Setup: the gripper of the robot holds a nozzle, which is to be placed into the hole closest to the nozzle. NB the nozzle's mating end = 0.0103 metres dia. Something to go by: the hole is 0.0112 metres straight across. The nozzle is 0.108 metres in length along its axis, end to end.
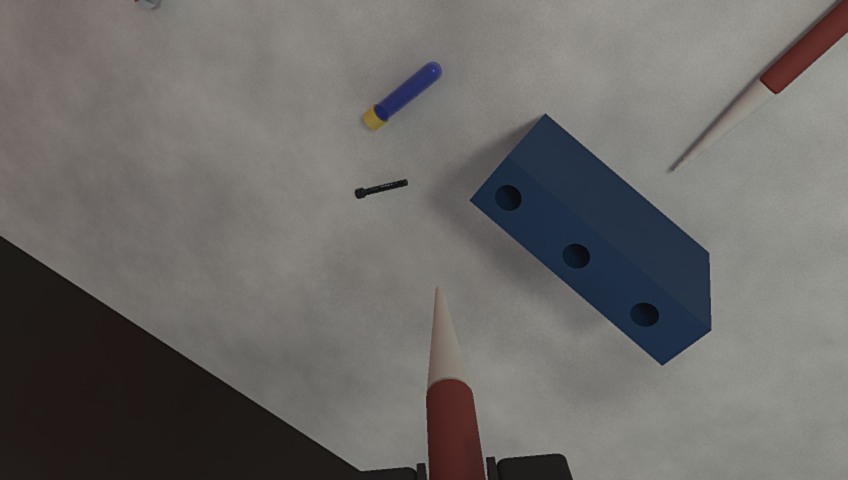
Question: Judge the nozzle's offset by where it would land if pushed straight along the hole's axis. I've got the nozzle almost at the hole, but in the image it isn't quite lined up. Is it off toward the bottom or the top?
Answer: top
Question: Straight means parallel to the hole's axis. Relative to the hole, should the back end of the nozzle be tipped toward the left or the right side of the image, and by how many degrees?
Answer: Toward the left side, 23 degrees
